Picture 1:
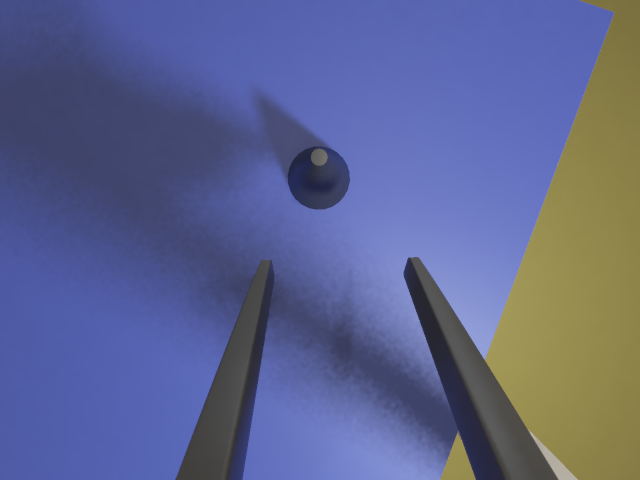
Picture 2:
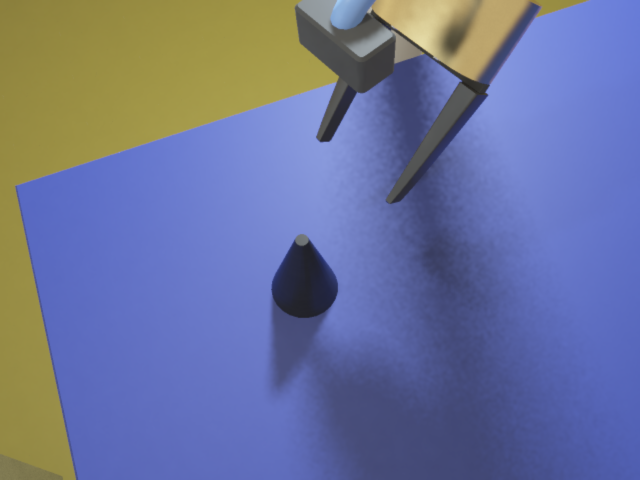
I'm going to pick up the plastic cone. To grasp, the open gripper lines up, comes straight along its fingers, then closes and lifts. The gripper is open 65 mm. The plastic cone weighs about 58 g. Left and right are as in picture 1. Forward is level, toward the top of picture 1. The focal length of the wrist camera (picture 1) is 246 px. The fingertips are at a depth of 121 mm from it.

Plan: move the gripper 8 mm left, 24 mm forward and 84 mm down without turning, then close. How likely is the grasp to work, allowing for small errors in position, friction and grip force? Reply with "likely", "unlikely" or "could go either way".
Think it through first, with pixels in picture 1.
Open fingertips: (281, 218) and (360, 217)
Their height above the table: 10 mm
Way in: clear.
Between the pads: nothing. They close 7 mm short of it.
Answer: unlikely

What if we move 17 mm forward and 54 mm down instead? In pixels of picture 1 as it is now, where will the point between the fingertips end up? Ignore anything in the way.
(333, 227)

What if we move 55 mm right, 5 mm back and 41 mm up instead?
(518, 305)
